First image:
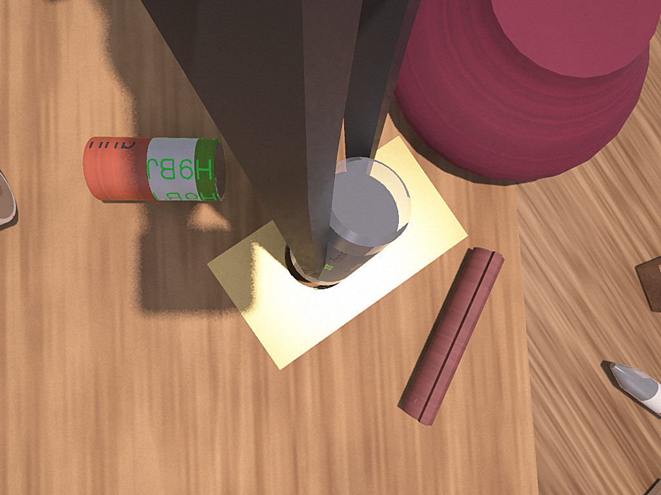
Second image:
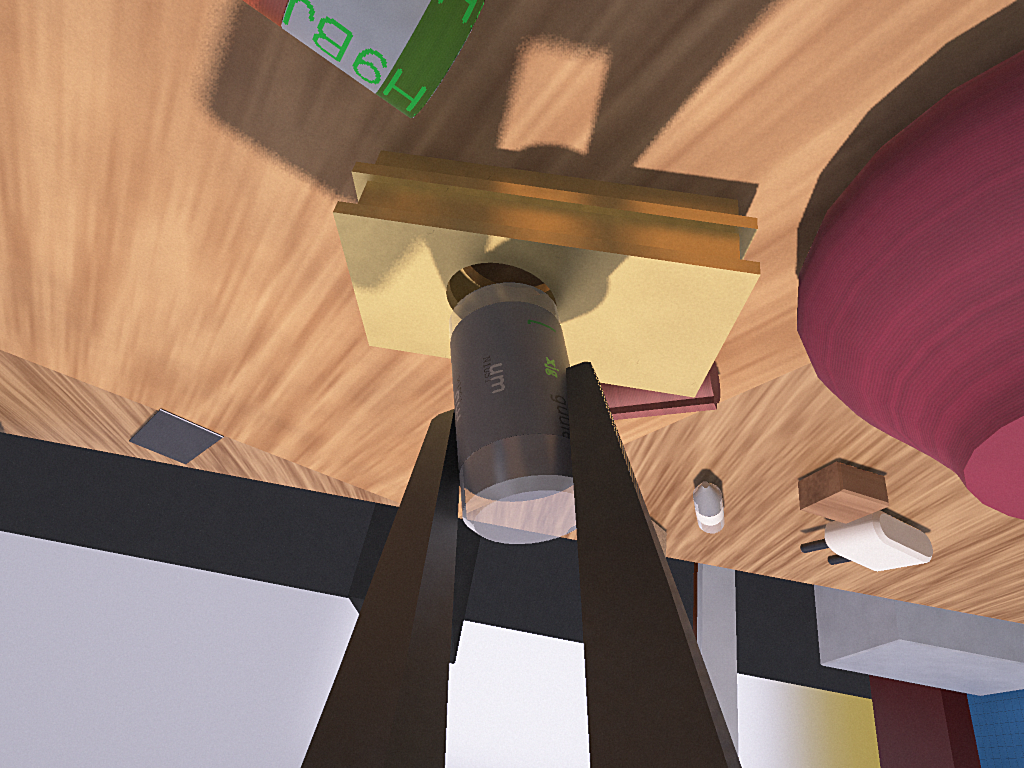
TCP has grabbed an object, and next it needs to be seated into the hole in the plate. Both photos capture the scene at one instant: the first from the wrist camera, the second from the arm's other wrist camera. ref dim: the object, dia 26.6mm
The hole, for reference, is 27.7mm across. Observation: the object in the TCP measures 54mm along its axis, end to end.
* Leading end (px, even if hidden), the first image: (322, 253)
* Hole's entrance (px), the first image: (319, 255)
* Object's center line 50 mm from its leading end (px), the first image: (364, 202)
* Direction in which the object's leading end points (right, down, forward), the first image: [-0.25, 0.29, 0.92]
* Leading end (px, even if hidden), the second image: (503, 317)
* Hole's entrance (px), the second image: (500, 302)
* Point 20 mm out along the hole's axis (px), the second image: (485, 368)
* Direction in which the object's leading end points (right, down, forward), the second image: [-0.11, -0.79, 0.61]
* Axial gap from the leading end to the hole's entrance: 4.4 mm
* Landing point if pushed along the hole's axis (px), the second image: (506, 303)
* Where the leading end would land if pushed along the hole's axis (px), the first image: (322, 253)

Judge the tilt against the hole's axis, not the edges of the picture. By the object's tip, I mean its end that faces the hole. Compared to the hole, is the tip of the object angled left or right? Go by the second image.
Left.

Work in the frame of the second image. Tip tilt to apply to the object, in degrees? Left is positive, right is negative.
-15°

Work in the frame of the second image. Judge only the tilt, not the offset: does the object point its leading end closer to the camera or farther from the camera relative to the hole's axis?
Farther

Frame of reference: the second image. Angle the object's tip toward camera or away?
toward

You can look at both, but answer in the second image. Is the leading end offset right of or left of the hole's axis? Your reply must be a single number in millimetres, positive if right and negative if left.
1.4

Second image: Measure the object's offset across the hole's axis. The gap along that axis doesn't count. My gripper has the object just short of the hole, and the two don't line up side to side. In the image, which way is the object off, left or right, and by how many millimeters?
Right, 1.4 mm

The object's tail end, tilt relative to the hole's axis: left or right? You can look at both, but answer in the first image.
Right

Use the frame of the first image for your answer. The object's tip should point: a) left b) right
b
